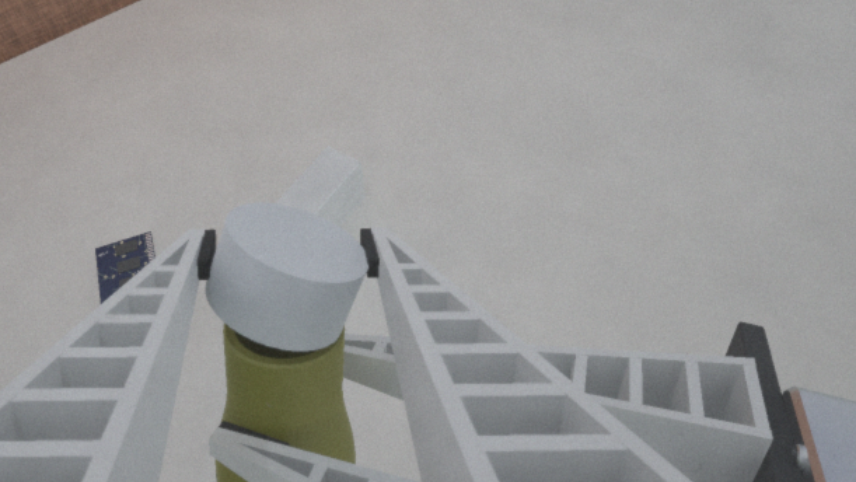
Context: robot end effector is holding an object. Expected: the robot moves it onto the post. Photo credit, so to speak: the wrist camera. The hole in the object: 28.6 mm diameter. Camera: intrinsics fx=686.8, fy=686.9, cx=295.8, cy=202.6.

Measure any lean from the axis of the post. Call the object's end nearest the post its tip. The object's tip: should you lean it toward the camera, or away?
away

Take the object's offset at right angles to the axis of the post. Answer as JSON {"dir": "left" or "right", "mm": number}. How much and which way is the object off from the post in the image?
{"dir": "left", "mm": 2}

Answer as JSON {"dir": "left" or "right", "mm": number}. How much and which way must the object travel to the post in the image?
{"dir": "right", "mm": 2}

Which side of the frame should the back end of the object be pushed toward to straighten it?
Left
